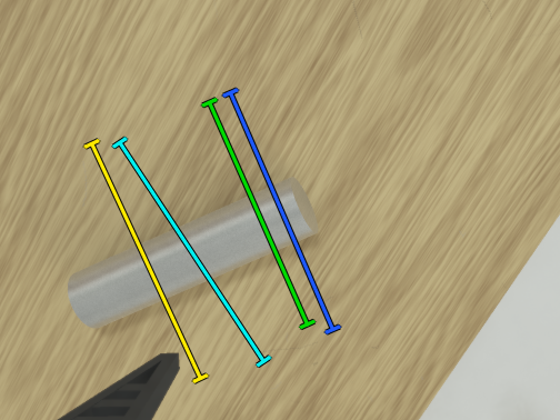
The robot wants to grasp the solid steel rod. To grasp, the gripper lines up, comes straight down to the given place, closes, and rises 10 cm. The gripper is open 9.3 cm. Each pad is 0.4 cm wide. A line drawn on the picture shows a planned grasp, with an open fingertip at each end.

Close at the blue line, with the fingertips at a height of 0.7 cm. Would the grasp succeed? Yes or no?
Yes
